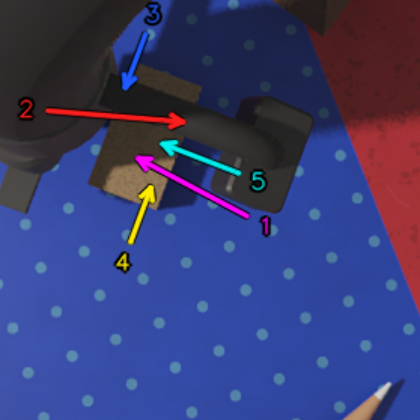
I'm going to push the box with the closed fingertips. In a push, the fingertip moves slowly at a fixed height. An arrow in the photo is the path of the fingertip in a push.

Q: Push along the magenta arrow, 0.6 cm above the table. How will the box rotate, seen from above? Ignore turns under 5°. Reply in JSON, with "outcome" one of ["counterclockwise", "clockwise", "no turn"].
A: {"outcome": "clockwise"}

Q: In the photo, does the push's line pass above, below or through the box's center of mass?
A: Below it

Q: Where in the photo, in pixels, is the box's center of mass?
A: (145, 136)
